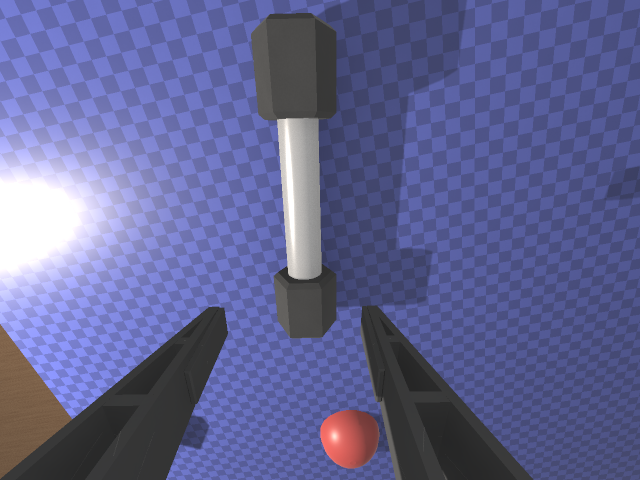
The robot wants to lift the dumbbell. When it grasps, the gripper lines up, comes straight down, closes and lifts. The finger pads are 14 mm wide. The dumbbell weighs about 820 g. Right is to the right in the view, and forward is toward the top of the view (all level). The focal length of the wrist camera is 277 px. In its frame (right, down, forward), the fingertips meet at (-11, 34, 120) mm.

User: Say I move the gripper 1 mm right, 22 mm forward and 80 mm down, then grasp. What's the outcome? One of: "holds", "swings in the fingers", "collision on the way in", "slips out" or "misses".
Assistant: holds
